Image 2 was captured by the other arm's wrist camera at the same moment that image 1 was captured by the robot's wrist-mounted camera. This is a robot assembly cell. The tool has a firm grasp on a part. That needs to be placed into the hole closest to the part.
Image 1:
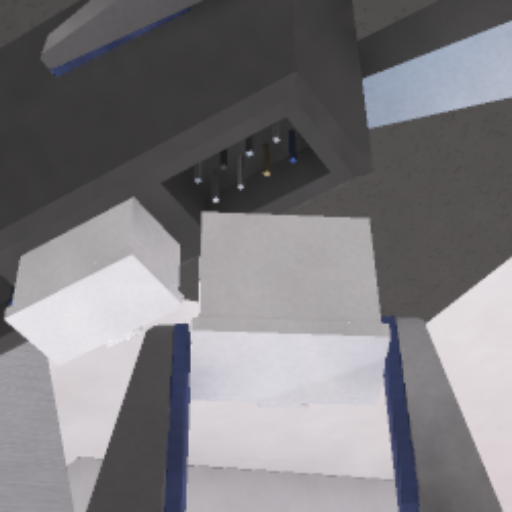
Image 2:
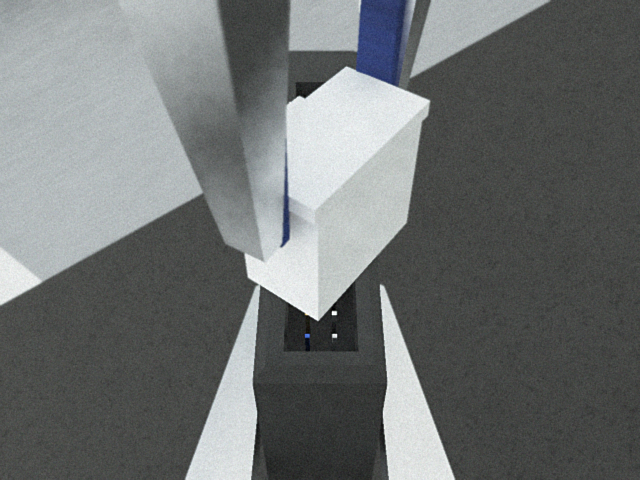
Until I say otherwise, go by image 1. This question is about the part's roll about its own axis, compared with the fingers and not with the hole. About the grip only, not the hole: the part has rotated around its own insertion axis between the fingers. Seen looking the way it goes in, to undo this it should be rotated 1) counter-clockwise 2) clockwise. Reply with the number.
1
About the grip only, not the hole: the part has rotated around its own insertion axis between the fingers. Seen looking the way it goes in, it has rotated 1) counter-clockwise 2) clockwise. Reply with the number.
2
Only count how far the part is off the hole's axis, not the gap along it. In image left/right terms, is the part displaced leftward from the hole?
No
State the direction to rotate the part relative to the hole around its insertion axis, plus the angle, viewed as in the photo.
counterclockwise, 37°
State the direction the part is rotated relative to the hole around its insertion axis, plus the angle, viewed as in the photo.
clockwise, 37°
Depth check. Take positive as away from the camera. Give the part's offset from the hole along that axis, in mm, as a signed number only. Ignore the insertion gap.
-4.2
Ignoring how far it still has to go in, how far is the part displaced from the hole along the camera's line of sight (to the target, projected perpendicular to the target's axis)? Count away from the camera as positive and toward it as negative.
-4.2 mm
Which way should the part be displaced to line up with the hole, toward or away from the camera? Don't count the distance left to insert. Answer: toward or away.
away
